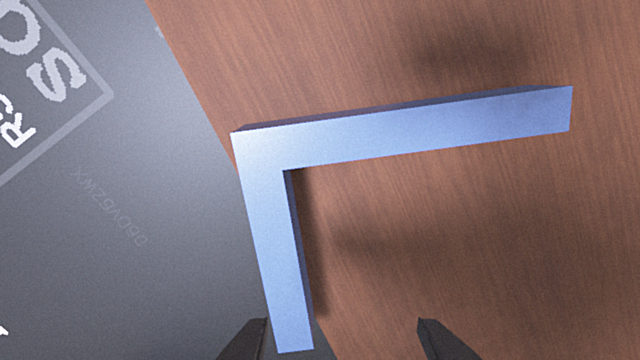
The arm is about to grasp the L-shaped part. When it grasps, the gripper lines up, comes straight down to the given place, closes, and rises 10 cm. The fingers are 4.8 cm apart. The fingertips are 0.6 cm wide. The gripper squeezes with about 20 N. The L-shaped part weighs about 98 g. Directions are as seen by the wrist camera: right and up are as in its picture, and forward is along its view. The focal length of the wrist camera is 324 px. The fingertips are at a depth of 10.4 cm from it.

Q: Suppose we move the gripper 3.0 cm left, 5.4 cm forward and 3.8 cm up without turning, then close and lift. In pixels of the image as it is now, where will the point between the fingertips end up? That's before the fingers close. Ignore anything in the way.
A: [273, 198]

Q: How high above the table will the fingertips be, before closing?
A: 0.6 cm

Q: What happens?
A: It's held firmly, and lifts cleanly.

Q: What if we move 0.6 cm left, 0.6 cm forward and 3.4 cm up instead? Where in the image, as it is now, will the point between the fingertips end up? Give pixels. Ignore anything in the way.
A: [324, 216]

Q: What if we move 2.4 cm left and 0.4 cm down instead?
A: [268, 337]

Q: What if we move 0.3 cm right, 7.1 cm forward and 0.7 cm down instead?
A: [339, 278]

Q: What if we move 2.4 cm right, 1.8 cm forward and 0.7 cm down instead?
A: [403, 321]

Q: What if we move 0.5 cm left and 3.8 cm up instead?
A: [326, 205]
